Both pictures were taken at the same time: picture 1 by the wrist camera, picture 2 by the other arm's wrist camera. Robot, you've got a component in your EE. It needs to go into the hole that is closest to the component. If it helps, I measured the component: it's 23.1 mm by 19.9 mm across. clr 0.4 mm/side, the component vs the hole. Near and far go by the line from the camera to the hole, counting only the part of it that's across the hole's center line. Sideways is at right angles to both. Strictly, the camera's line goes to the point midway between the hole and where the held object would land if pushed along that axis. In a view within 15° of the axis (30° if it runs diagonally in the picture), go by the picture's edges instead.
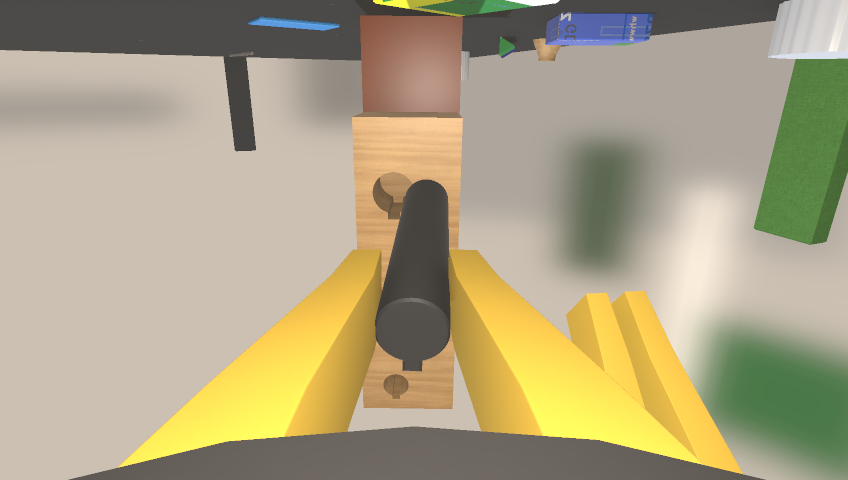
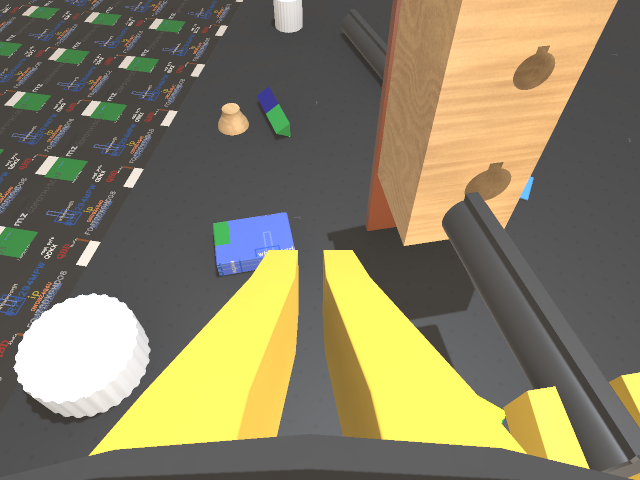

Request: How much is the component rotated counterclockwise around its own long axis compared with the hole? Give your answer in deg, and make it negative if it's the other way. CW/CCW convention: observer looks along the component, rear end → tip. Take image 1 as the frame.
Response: 0
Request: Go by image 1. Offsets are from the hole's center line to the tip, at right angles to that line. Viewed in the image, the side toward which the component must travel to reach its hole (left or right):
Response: Left
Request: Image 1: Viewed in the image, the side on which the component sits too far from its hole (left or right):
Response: Right
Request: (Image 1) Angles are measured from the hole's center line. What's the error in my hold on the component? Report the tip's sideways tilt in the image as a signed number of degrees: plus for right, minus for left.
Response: 2°
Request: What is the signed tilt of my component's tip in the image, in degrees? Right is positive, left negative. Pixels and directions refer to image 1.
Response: 2°
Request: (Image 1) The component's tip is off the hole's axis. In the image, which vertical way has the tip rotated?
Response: Up
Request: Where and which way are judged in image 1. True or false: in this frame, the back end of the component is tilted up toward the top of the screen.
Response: False
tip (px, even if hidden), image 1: x=426, y=199
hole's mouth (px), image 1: x=393, y=193
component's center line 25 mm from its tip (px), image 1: x=424, y=219
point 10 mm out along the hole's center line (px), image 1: x=392, y=197
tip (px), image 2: x=464, y=215
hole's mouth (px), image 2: x=487, y=185
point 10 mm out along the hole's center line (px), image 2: x=497, y=202
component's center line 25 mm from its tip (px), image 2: x=491, y=260
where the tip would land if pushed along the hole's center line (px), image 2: x=452, y=190
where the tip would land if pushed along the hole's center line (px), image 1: x=426, y=193
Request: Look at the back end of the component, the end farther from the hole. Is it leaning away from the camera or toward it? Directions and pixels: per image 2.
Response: Toward it
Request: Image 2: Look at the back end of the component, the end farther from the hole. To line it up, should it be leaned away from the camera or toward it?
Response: Away
